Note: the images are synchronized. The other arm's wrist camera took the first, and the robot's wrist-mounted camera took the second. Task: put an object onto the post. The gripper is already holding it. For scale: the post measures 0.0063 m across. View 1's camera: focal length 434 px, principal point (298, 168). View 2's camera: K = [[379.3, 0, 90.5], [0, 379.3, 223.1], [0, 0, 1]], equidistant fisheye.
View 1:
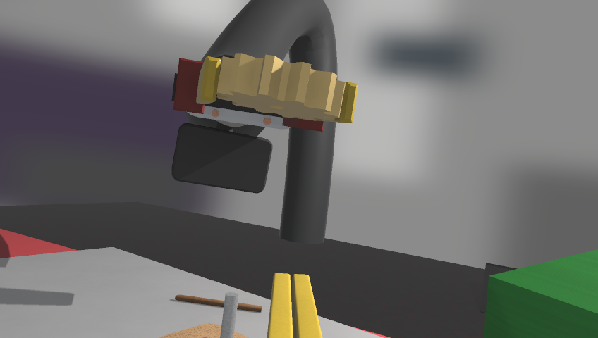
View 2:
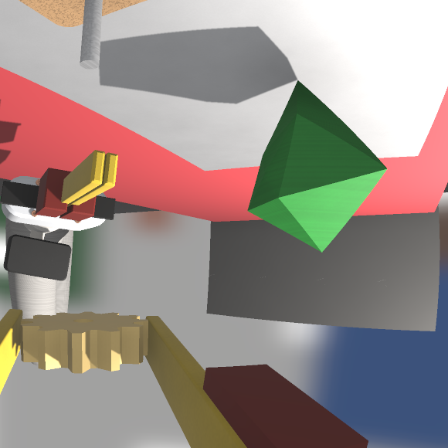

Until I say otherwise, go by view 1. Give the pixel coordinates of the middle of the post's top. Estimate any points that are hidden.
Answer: (232, 294)
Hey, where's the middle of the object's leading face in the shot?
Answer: (277, 107)
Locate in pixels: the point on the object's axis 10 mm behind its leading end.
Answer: (281, 83)
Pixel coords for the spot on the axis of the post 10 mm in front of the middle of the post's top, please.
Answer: (234, 273)
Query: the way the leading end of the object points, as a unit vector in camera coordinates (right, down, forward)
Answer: [-0.18, 0.98, -0.01]
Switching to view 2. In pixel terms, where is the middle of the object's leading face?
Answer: (83, 320)
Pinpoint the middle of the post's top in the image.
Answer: (89, 64)
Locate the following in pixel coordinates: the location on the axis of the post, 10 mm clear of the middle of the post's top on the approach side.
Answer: (87, 91)
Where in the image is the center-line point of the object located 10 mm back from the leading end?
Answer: (83, 345)
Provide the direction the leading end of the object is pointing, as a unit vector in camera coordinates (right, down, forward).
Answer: [-0.01, -1.00, 0.09]
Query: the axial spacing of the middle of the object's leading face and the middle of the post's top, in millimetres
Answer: 87.1
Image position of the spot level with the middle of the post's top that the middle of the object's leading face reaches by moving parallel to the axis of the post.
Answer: (94, 106)
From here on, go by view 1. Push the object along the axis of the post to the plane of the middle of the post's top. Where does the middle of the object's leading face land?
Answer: (250, 322)
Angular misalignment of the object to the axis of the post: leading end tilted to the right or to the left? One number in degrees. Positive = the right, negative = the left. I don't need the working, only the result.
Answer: -3
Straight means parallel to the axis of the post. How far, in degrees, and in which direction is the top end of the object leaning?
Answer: 3° to the right
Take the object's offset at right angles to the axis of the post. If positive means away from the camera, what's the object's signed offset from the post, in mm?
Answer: -34.3 mm
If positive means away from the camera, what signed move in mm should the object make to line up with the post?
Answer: +34.3 mm
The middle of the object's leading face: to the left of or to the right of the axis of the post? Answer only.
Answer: right
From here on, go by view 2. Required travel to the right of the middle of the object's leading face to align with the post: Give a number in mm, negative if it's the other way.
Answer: -2.9
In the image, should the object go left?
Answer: Yes
